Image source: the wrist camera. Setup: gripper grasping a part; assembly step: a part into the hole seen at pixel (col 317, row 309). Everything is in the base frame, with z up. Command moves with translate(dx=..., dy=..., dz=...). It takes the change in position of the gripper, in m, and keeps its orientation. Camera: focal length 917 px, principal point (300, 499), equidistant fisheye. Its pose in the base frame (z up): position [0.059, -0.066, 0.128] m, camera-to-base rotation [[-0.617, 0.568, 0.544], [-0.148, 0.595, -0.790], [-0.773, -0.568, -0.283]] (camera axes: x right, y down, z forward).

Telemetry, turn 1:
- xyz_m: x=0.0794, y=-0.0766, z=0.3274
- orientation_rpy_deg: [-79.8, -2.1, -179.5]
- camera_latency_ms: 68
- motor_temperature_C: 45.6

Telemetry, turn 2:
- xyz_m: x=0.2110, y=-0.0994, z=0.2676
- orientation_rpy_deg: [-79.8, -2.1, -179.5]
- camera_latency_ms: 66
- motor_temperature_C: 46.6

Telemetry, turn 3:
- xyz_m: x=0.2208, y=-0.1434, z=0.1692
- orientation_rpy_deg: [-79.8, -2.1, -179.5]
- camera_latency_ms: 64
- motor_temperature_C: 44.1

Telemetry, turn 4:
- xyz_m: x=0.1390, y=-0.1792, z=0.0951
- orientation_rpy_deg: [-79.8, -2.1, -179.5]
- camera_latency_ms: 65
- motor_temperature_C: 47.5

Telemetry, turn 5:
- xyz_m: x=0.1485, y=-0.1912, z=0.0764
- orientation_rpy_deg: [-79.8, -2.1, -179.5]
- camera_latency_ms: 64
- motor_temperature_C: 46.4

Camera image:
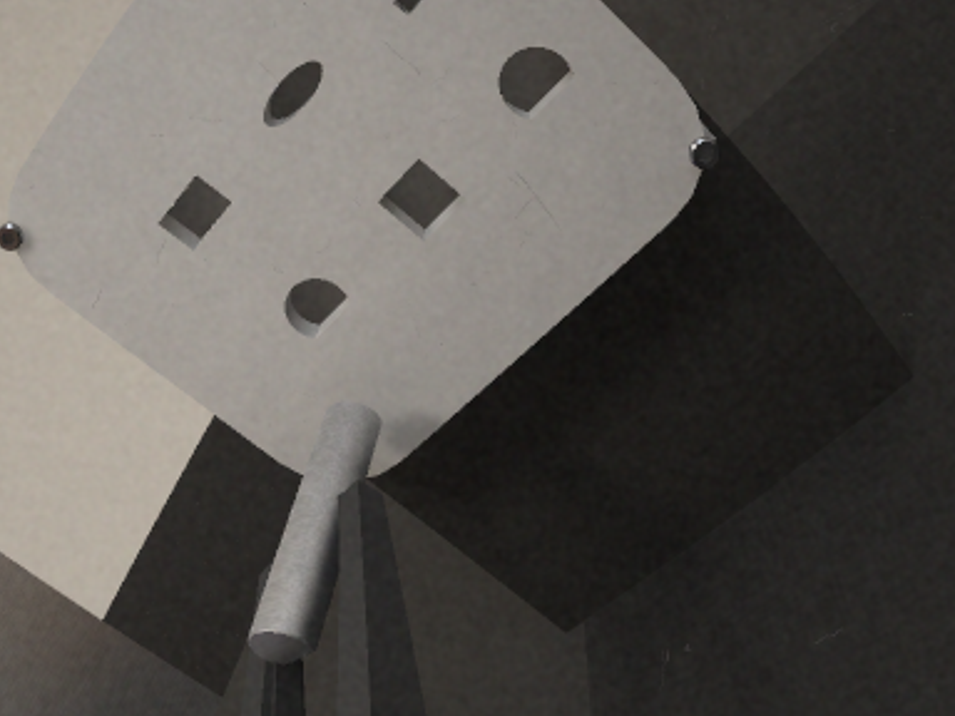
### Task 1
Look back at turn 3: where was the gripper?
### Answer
x=0.2208, y=-0.1434, z=0.1692
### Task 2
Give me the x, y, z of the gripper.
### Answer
x=0.1485, y=-0.1912, z=0.0764
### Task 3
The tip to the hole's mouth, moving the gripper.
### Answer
translate(dx=-0.0102, dy=-0.0076, dz=0.0187)
